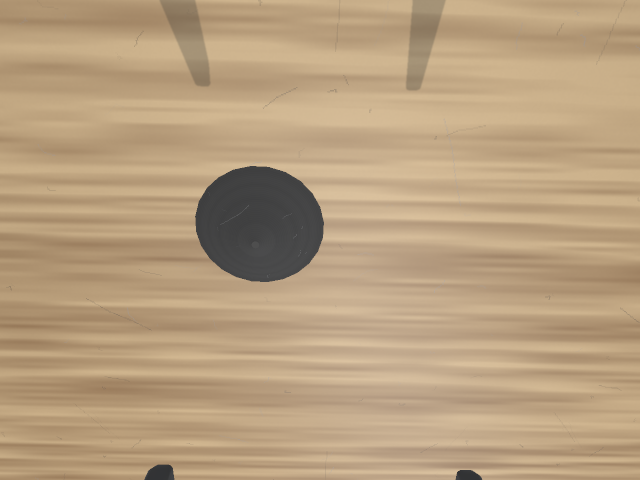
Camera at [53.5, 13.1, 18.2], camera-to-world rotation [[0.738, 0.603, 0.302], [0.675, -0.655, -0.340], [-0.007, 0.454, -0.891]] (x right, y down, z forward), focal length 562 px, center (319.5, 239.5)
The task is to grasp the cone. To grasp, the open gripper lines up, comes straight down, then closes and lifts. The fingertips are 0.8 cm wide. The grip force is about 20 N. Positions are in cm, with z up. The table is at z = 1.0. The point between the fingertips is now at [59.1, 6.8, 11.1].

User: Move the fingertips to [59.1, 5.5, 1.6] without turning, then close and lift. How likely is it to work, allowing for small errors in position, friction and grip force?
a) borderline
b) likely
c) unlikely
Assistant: c
